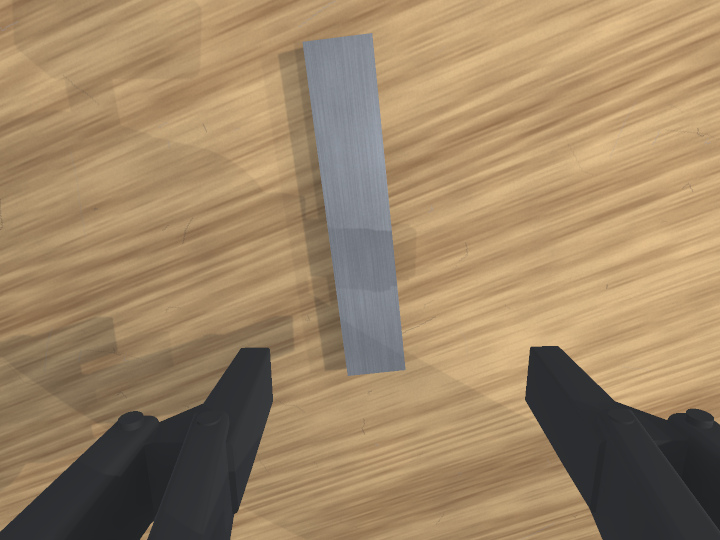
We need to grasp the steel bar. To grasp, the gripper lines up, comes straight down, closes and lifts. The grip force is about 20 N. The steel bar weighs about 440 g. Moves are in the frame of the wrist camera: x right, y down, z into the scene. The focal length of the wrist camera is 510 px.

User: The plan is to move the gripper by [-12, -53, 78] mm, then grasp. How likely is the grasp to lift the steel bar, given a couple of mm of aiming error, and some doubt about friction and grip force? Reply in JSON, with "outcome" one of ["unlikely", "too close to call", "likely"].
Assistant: {"outcome": "too close to call"}

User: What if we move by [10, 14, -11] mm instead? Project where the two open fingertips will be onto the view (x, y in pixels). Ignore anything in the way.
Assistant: [303, 442] and [580, 441]

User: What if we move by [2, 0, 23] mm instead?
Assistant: [292, 360] and [510, 359]

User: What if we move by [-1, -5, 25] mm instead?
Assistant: [282, 344] and [499, 343]

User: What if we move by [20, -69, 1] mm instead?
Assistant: [347, 119] and [601, 117]

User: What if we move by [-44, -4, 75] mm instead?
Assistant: [196, 329] and [362, 328]

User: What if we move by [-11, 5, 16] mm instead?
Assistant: [243, 382] and [471, 381]

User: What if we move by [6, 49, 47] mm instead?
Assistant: [311, 483] and [502, 482]

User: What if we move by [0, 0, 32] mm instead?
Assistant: [289, 355] and [496, 354]
